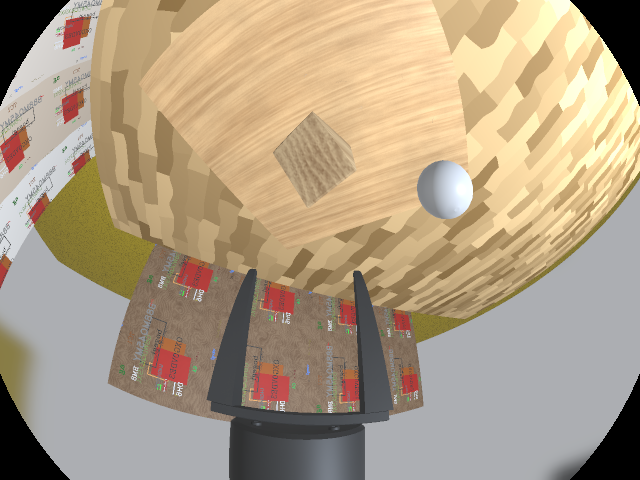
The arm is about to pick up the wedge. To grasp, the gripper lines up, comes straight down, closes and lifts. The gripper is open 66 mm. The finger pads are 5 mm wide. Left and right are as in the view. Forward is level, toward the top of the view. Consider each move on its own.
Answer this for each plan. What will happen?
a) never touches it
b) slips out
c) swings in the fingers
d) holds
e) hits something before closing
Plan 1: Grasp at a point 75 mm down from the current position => b
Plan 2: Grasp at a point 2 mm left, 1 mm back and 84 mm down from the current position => b
